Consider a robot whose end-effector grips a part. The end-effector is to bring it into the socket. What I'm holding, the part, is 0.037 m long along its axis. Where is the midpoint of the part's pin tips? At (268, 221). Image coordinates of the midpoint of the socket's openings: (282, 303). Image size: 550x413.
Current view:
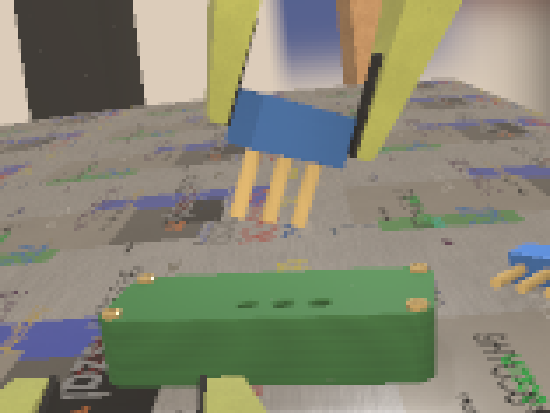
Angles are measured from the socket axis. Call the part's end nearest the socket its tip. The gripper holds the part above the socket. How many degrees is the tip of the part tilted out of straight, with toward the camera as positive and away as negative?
+5°

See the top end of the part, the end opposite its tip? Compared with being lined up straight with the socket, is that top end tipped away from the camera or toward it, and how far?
Away from the camera, 5 degrees.

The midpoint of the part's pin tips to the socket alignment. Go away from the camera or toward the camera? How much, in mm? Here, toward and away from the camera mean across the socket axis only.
Hard to tell from this view: probably between 0.0 mm and 15.0 mm away. A closer look or another angle would help.

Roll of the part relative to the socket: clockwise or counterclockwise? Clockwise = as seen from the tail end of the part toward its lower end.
counterclockwise

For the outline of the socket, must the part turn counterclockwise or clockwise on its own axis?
clockwise

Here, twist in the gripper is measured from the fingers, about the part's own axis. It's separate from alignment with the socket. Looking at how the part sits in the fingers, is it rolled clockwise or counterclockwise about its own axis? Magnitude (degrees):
26° counterclockwise

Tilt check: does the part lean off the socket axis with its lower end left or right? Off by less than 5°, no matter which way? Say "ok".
left

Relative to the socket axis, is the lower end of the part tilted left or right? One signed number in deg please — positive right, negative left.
-20

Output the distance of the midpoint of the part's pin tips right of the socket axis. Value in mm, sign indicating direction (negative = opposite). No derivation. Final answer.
-2.0

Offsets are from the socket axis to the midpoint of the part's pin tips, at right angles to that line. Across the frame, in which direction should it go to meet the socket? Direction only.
right

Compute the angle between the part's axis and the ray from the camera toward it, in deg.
82

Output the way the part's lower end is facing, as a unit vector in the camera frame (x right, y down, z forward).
[-0.24, 0.94, 0.26]

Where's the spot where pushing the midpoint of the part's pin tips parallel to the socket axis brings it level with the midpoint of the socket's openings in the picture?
(277, 309)
